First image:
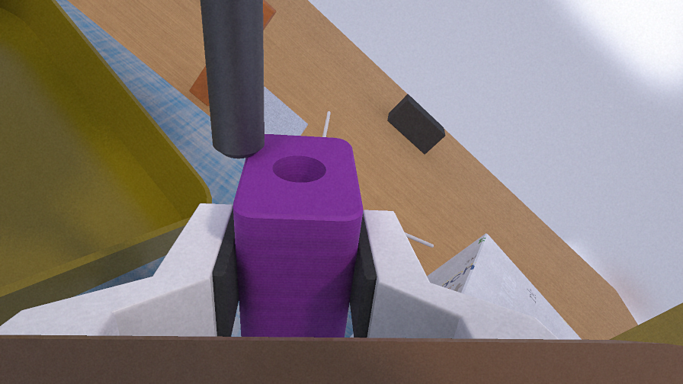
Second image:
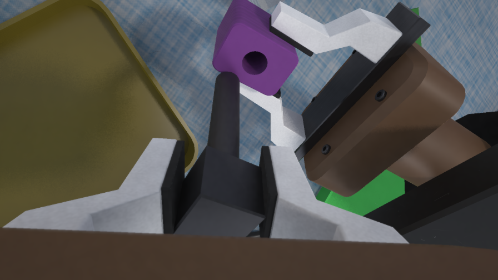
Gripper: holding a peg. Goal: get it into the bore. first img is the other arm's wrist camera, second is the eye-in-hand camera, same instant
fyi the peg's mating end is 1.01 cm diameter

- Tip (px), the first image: (239, 150)
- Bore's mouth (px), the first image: (299, 168)
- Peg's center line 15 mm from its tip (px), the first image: (235, 77)
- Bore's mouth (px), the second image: (254, 63)
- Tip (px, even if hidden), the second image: (227, 80)
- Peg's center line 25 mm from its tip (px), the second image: (225, 115)
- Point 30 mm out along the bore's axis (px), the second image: (257, 105)
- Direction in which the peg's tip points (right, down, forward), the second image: [-0.02, -0.65, 0.76]
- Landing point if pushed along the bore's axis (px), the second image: (227, 80)
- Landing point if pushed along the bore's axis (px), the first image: (239, 151)

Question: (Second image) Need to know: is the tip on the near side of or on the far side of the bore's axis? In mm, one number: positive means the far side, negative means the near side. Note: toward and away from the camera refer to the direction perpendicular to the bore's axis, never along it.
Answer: 7.8

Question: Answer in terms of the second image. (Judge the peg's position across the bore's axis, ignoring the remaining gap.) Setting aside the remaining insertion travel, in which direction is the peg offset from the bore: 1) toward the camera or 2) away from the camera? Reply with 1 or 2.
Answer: 2

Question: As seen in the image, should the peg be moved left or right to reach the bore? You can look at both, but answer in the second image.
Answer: Right

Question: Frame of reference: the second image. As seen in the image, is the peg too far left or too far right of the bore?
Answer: Too far left

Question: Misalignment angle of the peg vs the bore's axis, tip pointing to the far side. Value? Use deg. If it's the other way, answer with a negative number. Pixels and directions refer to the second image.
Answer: 0.0

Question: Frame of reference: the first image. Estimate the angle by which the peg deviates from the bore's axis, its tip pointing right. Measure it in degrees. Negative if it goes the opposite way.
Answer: 0.0
